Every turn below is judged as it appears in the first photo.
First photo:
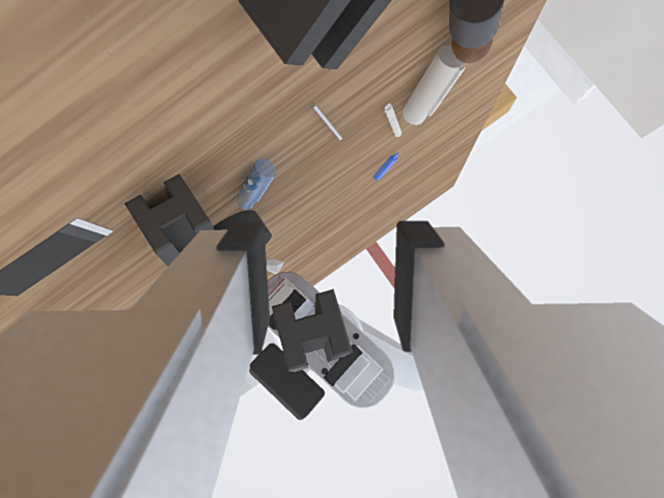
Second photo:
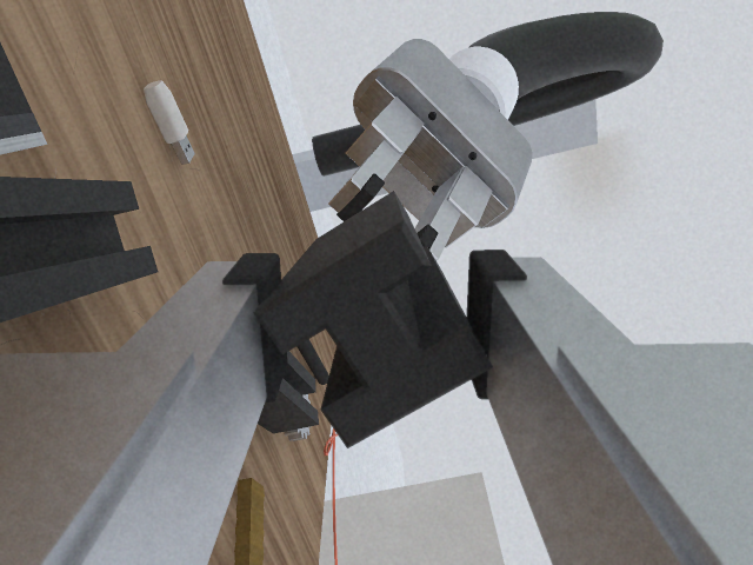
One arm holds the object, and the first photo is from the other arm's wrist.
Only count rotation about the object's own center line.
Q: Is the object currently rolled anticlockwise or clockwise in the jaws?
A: clockwise
